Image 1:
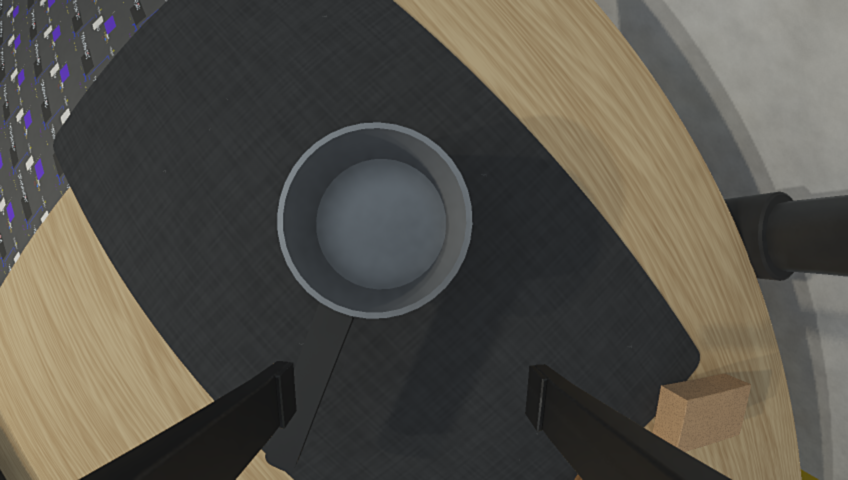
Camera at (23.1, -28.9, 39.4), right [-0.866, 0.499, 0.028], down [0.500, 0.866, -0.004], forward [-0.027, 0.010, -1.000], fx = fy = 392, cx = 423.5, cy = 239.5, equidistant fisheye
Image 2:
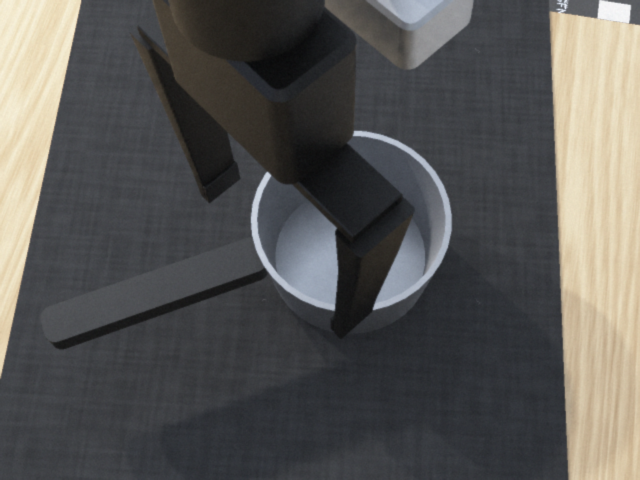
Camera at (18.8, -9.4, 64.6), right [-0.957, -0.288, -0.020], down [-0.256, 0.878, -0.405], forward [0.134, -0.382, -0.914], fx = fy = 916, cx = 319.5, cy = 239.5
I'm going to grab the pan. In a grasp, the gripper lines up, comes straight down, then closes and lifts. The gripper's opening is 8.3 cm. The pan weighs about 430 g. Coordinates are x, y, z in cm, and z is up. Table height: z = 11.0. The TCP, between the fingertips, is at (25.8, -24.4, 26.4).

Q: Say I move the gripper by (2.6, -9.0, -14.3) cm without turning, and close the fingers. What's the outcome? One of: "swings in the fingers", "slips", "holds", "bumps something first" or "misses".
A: holds

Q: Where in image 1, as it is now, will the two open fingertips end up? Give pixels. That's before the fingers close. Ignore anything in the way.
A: (262, 223) and (374, 224)

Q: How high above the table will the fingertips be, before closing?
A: 1.1 cm
